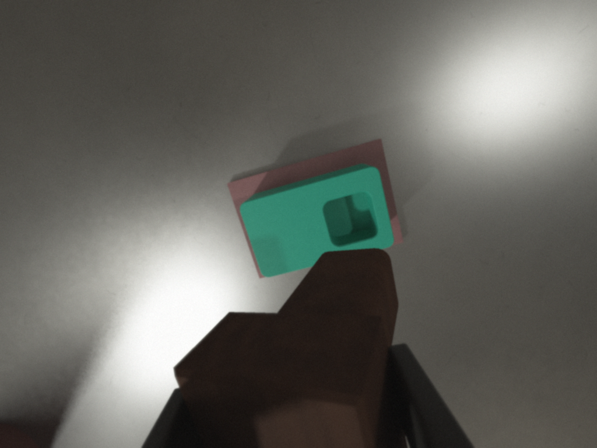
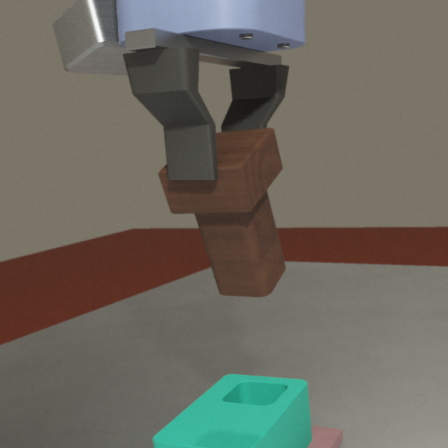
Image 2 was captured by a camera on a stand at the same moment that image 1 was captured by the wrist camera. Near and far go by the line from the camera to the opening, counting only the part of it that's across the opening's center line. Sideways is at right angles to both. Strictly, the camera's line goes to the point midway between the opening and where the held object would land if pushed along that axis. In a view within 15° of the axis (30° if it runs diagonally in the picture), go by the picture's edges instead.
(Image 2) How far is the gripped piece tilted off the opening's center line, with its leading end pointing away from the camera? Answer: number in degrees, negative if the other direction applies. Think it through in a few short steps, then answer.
If it were straight, the gripped piece would be seen about 77° from end-on
It's seen about 58° from end-on
Its tail end leans 77 - 58 = 19° towards the camera, so its leading end points away from the camera
=> 19
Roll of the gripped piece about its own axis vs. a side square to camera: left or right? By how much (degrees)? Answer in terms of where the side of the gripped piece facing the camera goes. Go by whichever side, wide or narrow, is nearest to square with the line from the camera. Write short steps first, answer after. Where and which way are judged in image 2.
Across its leading end, its midline runs from x=227, y=278 to x=279, y=280
Square to the camera, that would run from x=224, y=286 to x=280, y=271
So it's rolled about 31° left
=> left, 31°
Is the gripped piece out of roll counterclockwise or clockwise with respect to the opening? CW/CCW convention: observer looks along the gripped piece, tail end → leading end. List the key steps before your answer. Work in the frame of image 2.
Across its leading end, its midline runs from x=227, y=278 to x=279, y=280
Matched to the opening, that would run from x=226, y=279 to x=279, y=279
So it's rolled about 2° clockwise
=> clockwise
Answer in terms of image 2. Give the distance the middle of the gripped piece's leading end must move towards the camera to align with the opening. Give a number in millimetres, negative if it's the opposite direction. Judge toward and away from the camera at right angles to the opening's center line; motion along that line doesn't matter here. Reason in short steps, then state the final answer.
Image 2: leading end at x=252, y=279, opening at x=255, y=392
Image 1: leading end at x=357, y=282, opening at x=351, y=219
Let g be the gap along the axis, d the offset away from image 2's camera, and s the offset to the right in image 2
s ≈ 4.1 mm
In image 2 it looks 49.7 mm out along the axis: 0.92 g + 0.38 d = 49.7
In image 1 it looks -9.1 mm across the axis (right is positive): 0.98 d + 0.18 s = -9.1
Solving: g = 58.2 mm, d = -10.0 mm
=> -10.0
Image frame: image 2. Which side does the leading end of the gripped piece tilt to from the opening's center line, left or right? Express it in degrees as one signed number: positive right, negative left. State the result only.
9
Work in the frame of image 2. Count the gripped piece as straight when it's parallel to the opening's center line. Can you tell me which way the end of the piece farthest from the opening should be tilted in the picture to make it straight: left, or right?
Right
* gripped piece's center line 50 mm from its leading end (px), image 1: x=307, y=398
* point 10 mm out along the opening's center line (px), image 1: x=353, y=224
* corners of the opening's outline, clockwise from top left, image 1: x=321, y=203, x=369, y=189, x=380, y=235, x=333, y=247
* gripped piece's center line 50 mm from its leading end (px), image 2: x=225, y=180
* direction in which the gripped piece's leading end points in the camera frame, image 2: [0.26, 0.83, 0.49]
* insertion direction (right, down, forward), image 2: [0.11, 0.98, 0.18]
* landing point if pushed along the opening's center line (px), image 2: x=264, y=399
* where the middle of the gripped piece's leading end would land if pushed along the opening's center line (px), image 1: x=341, y=236
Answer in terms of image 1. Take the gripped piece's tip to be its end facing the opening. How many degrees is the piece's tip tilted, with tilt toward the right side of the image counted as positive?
21°
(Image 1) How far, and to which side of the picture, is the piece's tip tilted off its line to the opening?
21° to the right
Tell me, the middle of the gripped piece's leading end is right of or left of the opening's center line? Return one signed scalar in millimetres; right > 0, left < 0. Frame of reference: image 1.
-8.5
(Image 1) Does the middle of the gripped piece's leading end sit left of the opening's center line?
yes
